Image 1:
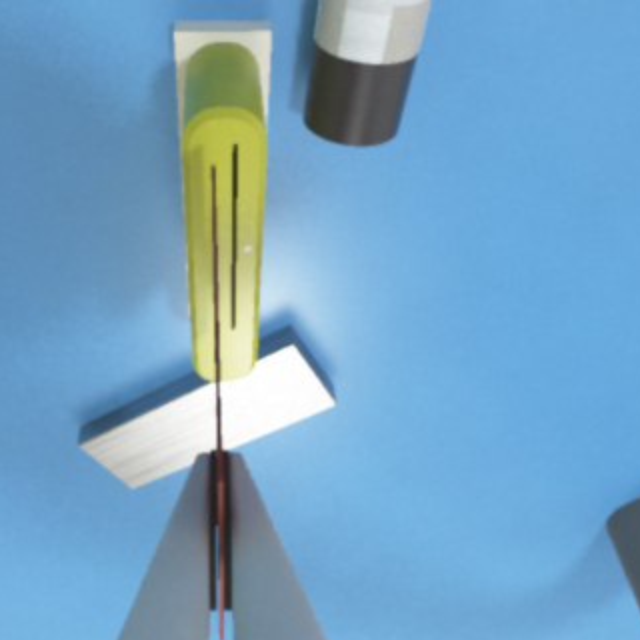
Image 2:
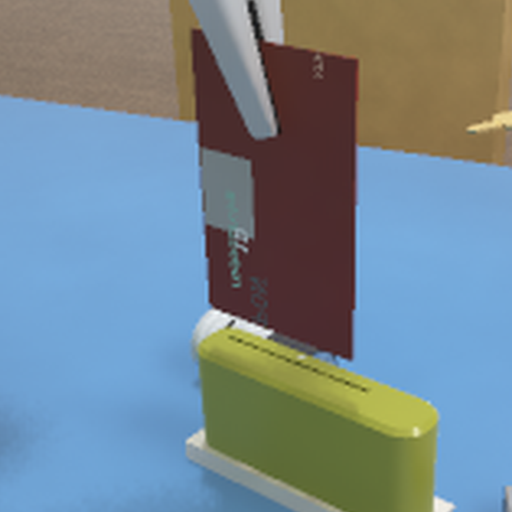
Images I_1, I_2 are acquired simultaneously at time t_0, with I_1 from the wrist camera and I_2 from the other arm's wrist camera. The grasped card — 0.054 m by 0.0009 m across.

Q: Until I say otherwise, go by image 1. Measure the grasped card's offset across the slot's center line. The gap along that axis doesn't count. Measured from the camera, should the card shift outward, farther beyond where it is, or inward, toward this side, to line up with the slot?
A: Outward
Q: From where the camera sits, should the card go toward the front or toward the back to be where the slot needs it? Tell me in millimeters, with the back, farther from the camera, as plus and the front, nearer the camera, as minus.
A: +2.2 mm
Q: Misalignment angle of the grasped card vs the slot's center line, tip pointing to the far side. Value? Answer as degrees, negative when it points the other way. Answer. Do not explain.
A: 0
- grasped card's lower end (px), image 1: [214, 270]
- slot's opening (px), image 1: [234, 247]
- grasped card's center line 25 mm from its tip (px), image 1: [216, 337]
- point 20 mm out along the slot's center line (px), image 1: [235, 296]
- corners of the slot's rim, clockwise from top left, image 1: [232, 148], [238, 148], [235, 326], [230, 326]
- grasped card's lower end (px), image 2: [278, 333]
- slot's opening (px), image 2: [295, 362]
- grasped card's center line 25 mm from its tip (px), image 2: [276, 258]
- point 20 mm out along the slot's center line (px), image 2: [293, 306]
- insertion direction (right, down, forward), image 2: [0.04, 0.84, 0.54]
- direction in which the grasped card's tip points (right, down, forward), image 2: [0.04, 0.84, 0.54]
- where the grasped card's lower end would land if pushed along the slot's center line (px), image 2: [279, 368]
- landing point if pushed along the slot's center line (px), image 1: [214, 241]
